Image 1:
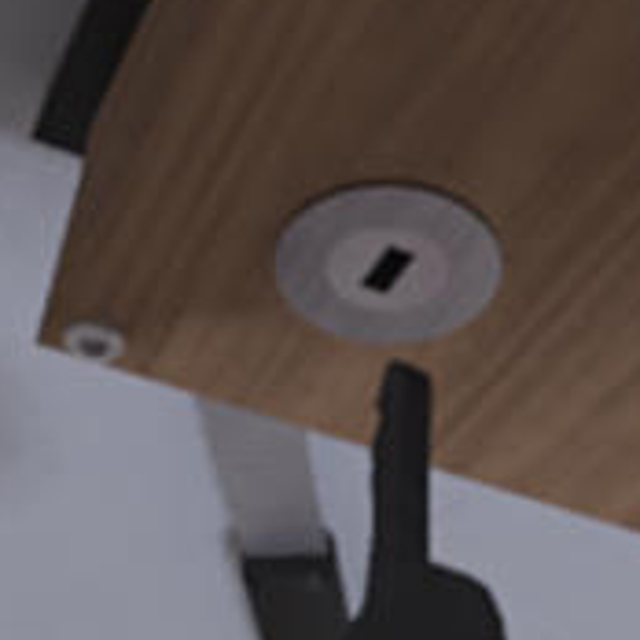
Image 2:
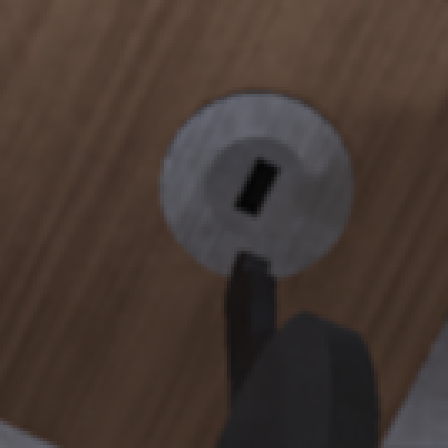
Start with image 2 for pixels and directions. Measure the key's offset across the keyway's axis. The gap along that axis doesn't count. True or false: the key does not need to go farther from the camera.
True
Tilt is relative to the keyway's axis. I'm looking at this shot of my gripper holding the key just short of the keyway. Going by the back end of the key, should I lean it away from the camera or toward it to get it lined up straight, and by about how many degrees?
Toward the camera, 6°
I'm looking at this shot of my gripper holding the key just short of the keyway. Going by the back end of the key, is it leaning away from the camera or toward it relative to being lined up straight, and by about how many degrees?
Away from the camera, 6°
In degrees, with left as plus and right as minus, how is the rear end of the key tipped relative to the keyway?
-2°
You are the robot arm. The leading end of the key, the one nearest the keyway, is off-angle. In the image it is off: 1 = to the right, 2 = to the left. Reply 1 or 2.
2
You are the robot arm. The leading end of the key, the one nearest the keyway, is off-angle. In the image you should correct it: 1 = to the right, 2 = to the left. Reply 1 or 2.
1
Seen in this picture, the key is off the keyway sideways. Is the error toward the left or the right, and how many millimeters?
Toward the left, 2 mm
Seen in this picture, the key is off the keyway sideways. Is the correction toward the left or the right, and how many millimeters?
Toward the right, 2 mm
